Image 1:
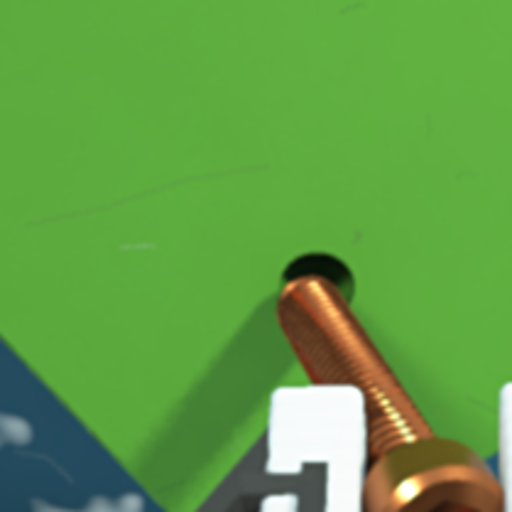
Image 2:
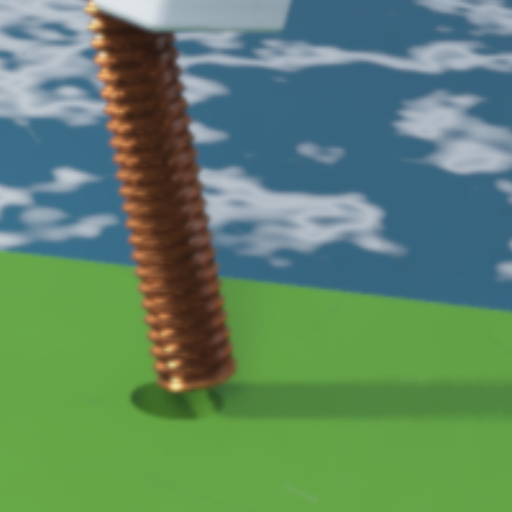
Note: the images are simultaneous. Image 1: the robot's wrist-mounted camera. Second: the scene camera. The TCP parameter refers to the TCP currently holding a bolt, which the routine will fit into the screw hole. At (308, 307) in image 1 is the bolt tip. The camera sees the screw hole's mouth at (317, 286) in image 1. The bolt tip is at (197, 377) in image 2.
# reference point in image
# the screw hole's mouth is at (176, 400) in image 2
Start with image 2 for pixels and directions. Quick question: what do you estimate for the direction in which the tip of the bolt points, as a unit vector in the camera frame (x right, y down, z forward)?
[0.21, 0.94, 0.27]

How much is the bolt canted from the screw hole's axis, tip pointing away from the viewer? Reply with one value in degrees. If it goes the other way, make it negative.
-4

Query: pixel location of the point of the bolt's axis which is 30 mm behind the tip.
(139, 72)

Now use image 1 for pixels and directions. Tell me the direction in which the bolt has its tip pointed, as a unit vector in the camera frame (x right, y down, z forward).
[-0.27, -0.47, 0.84]

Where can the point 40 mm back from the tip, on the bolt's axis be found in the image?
(402, 461)

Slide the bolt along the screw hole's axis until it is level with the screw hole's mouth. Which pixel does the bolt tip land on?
(308, 298)

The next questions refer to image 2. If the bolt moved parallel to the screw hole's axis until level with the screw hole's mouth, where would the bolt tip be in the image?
(195, 399)

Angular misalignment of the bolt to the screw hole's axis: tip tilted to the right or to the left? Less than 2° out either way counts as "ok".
right

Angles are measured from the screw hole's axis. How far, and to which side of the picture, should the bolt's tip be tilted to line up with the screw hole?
14° to the left

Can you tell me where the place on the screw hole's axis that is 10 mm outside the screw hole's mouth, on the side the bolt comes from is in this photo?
(183, 302)

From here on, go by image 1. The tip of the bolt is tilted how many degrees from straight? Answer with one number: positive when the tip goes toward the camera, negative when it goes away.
-7°

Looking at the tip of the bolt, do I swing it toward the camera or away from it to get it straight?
Toward
